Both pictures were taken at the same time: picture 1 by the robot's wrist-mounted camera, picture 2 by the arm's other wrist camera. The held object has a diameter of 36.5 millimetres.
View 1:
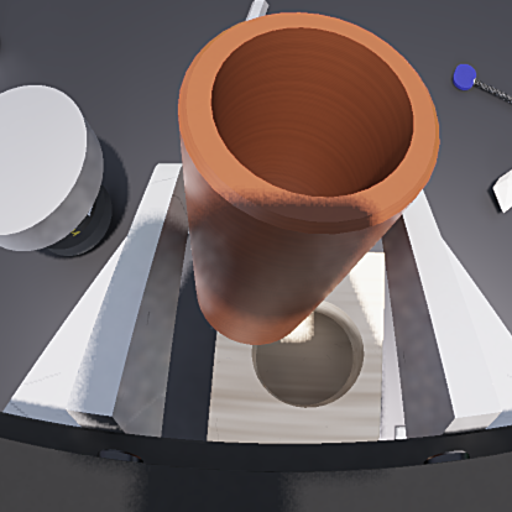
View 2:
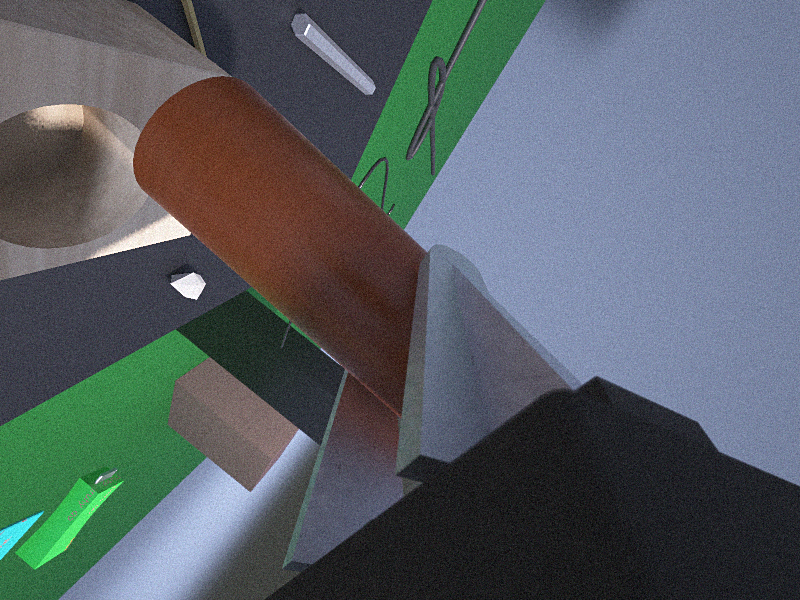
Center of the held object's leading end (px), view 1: [254, 287]
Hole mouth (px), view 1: [308, 352]
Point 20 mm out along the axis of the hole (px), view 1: [311, 348]
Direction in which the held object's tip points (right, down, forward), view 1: [-0.14, 0.49, 0.86]
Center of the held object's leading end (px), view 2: [206, 145]
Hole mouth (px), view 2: [77, 183]
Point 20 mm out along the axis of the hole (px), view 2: [143, 236]
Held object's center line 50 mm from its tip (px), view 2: [355, 281]
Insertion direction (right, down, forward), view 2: [-0.79, -0.61, 0.04]
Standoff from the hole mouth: 12.9 mm
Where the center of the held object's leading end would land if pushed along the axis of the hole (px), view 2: [166, 114]
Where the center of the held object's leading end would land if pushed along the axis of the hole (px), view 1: [256, 295]
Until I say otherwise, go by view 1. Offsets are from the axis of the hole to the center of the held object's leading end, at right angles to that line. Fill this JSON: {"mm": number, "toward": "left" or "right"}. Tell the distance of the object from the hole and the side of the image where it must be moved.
{"mm": 17.1, "toward": "right"}
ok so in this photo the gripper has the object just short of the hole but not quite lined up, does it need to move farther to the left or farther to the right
farther to the right
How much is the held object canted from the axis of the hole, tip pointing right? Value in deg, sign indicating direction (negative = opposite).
-7.8
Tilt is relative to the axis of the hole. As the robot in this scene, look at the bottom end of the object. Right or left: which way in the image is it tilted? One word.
left
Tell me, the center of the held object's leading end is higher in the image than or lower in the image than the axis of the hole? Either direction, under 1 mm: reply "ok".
Higher
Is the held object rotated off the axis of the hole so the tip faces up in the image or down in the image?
Down
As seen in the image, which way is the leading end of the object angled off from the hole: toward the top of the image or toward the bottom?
bottom
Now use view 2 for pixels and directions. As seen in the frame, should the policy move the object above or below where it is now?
Below
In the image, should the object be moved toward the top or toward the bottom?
Bottom
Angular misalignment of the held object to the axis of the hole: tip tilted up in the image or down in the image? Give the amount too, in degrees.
Up, 3.8°
